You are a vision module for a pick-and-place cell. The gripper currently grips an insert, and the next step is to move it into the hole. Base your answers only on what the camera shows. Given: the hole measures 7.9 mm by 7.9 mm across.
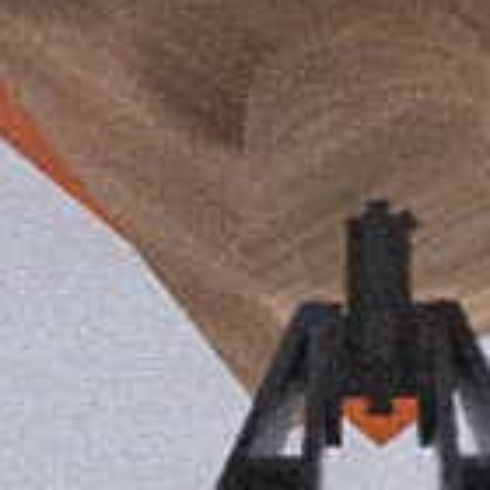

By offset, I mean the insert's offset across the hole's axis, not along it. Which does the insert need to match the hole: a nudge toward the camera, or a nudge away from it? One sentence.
It needs a nudge away from the camera.

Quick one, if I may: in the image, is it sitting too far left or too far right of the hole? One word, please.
left

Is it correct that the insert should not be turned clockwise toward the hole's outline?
Yes

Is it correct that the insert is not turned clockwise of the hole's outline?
No

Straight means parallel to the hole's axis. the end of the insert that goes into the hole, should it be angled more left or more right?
left

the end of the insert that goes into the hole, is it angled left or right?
right
